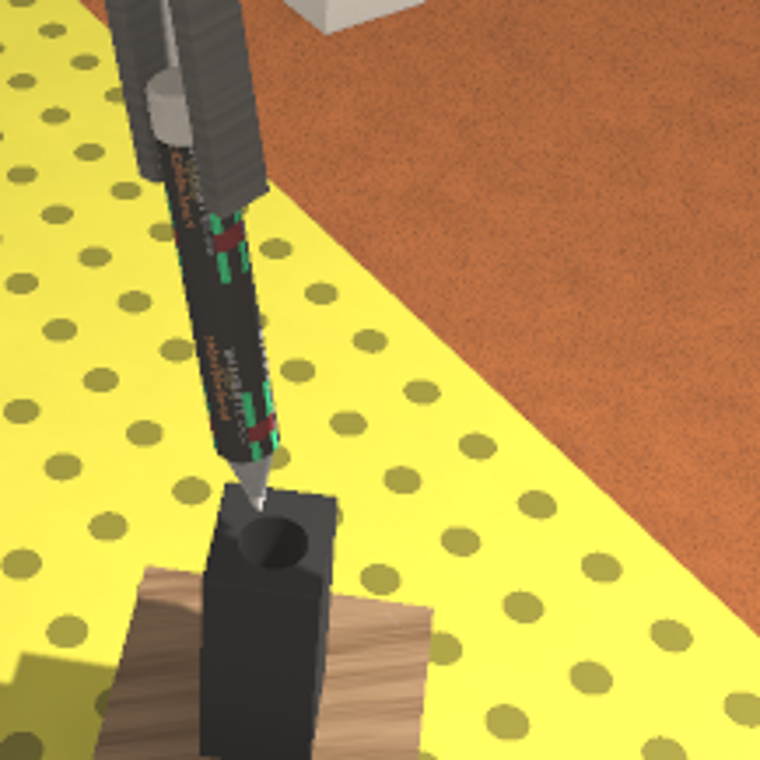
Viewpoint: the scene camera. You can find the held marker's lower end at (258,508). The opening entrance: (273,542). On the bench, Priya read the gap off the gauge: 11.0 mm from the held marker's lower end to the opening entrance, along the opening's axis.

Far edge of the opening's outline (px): (274,515)
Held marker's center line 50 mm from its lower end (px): (229,344)
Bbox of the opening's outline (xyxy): [238, 515, 308, 568]
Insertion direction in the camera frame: [0.01, 0.79, 0.61]
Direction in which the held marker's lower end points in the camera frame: [0.16, 0.82, 0.54]
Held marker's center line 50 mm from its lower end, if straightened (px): (264,352)
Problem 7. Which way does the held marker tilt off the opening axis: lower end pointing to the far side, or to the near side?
Near side
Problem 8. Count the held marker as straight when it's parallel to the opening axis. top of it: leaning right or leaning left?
left
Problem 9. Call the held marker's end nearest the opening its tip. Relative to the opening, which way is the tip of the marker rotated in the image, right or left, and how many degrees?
Right, 9 degrees
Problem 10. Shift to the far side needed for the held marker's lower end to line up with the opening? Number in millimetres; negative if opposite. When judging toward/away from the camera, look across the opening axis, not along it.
-0.5
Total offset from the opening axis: 3.9 mm
